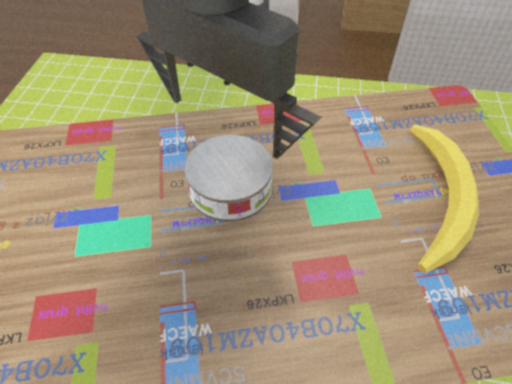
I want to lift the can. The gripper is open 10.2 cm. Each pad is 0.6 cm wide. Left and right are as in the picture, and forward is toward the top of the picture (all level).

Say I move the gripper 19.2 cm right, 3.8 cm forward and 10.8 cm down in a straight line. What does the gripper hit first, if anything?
The banana
